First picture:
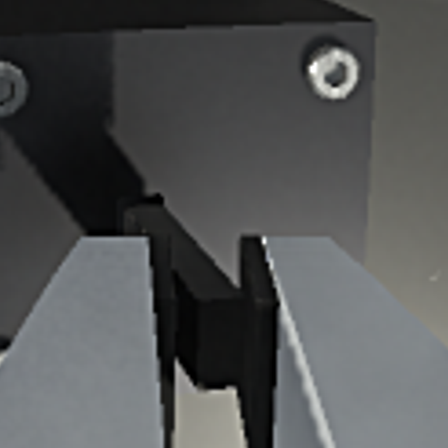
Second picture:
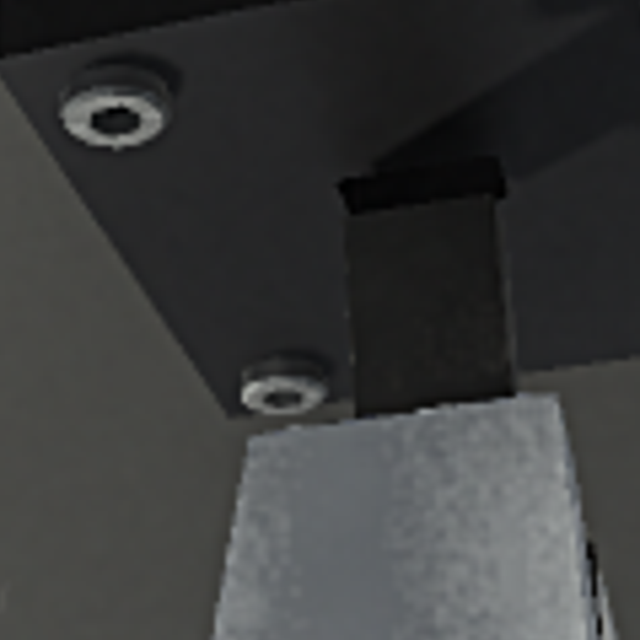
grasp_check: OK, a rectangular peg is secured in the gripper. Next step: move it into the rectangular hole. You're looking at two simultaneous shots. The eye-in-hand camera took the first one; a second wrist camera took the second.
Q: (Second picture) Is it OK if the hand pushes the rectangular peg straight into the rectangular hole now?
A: Yes. It's lined up and straight, so guide it straight in.
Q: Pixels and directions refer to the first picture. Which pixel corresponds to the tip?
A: (143, 245)
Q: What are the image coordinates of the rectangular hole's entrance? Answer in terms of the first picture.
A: (140, 237)
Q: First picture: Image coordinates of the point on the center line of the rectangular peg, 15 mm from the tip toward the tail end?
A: (181, 293)
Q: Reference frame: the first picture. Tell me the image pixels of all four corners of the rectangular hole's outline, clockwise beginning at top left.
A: (116, 196), (164, 193), (163, 276), (116, 280)
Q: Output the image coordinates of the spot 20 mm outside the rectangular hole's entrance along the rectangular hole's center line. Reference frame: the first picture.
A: (189, 300)
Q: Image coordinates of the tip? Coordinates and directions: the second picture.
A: (424, 223)
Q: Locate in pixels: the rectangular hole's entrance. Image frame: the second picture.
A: (423, 189)
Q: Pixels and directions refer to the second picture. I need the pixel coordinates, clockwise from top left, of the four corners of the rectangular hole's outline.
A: (334, 180), (497, 153), (511, 198), (353, 223)
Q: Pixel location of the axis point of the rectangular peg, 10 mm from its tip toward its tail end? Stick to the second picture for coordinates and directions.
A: (435, 372)
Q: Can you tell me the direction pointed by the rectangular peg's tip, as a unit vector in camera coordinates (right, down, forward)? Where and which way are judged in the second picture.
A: [-0.07, -0.95, 0.31]
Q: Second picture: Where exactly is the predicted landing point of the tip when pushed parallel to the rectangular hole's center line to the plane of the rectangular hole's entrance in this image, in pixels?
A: (421, 187)
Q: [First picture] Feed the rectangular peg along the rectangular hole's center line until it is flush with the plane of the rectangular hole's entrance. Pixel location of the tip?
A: (138, 238)
